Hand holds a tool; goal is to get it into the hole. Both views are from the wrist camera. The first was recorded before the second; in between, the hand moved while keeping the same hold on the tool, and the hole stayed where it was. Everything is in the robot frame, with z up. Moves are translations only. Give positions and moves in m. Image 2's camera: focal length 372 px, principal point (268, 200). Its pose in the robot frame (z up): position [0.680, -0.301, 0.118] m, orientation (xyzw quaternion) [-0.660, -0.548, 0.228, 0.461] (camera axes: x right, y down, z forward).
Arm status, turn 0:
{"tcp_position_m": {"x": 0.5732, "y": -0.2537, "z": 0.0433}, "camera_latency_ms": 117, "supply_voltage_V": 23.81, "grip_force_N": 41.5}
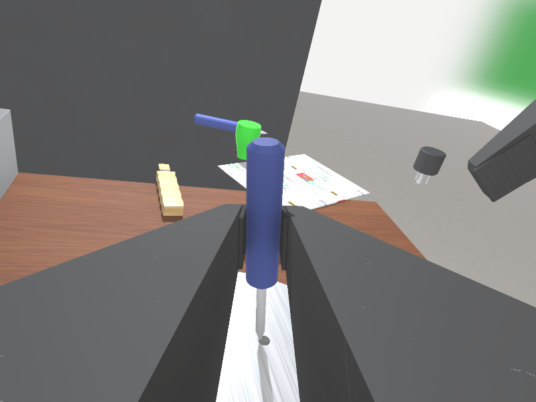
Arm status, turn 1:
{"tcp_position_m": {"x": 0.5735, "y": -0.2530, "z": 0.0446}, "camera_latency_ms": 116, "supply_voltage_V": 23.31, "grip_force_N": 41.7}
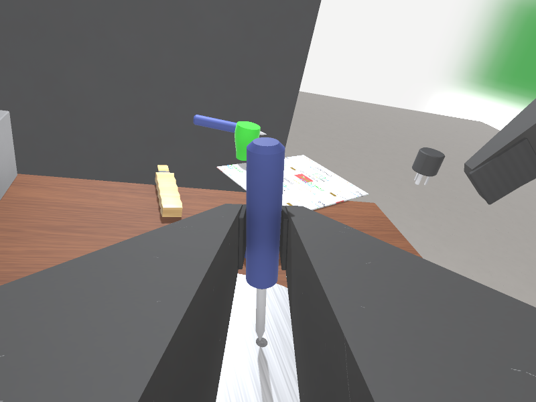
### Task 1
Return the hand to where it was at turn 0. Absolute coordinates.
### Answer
{"x": 0.5732, "y": -0.2537, "z": 0.0433}

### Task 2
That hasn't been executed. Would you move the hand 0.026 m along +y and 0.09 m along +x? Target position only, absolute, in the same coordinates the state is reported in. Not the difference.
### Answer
{"x": 0.6635, "y": -0.2270, "z": 0.0446}

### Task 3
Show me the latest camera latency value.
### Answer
116 ms
